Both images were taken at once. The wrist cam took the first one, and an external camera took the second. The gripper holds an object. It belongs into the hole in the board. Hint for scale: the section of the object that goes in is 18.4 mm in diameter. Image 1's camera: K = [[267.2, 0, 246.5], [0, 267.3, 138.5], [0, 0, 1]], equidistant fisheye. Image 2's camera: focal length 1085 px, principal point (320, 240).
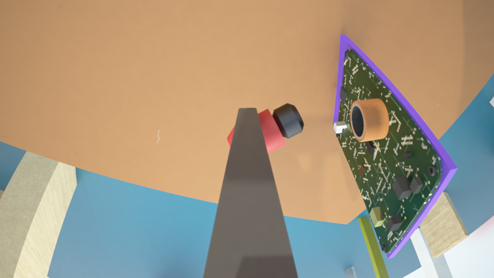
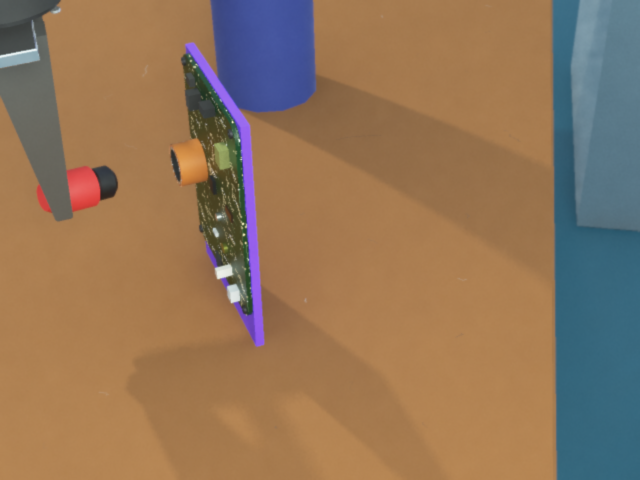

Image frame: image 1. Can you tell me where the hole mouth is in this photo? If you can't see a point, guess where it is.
(357, 121)
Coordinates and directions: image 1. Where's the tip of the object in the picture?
(298, 115)
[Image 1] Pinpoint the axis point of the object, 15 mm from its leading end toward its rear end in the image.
(275, 127)
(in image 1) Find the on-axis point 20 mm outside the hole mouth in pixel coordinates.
(326, 125)
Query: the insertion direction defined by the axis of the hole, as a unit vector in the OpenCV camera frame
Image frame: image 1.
[0.99, -0.13, -0.03]
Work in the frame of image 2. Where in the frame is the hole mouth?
(175, 165)
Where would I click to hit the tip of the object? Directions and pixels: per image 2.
(112, 180)
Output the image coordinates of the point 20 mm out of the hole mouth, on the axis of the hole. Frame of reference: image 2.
(140, 173)
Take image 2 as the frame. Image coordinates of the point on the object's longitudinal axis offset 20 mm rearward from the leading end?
(80, 188)
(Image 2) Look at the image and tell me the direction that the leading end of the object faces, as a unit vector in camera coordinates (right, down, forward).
[0.77, -0.25, 0.59]
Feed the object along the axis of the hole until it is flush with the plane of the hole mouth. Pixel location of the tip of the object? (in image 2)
(173, 166)
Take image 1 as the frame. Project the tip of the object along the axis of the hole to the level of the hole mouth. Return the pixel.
(356, 108)
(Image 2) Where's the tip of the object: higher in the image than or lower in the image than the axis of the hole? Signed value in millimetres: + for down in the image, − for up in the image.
0.3
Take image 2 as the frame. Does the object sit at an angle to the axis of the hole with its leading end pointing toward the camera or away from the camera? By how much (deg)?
20° away
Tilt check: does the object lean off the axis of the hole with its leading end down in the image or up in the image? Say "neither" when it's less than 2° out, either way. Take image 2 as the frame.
neither
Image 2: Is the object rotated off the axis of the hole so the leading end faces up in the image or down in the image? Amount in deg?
1° up
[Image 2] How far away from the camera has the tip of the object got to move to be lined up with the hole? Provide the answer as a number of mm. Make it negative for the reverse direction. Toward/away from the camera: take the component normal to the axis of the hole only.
-7.9
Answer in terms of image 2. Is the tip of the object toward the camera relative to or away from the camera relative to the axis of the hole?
Away
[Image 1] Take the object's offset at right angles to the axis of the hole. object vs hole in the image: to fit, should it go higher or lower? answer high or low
low
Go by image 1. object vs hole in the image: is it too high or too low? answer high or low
high
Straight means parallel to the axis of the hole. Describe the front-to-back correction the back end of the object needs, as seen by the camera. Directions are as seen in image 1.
Leaning toward the camera
